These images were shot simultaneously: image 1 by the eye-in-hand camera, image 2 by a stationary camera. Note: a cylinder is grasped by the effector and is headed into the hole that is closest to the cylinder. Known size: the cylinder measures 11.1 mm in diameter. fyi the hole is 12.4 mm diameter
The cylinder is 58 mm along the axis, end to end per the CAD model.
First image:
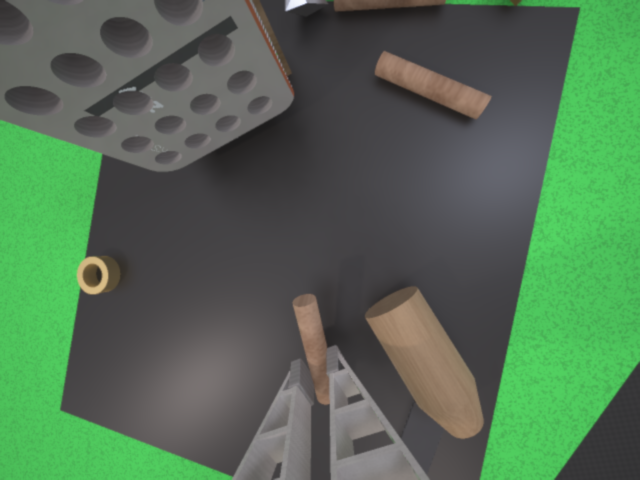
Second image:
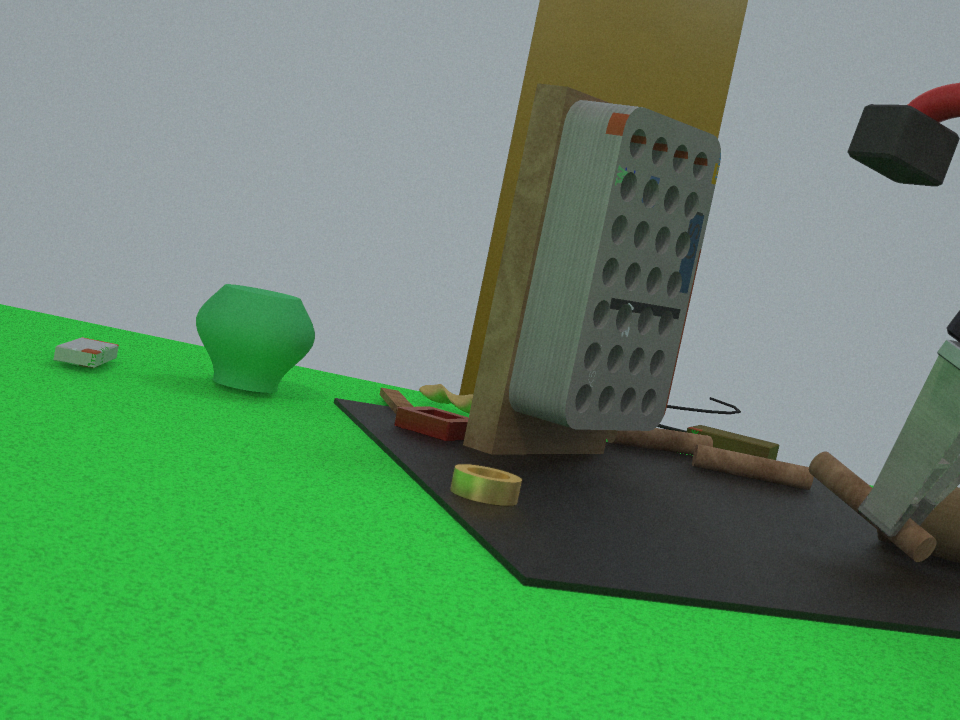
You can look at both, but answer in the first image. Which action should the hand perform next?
Swing the cylinder's tail end 8 degrees to the right and 23 degrees nearer to the camera, pivoting on its tip. Shift the cylinder 0.6 mm to the left and 3.5 mm nearer to the camera. Then guide it straight in.
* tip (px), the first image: (304,300)
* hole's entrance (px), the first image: (228,123)
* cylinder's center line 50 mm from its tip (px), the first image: (324,383)
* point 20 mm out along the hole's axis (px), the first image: (243,160)
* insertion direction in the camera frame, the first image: [-0.40, -0.91, 0.08]
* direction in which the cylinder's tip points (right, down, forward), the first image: [-0.19, -0.94, -0.28]
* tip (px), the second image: (819,463)
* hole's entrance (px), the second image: (628,400)
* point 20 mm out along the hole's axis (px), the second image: (667,411)
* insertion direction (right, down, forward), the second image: [-0.77, -0.21, 0.60]
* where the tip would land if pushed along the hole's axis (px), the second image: (625,408)
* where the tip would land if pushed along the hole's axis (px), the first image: (230,127)
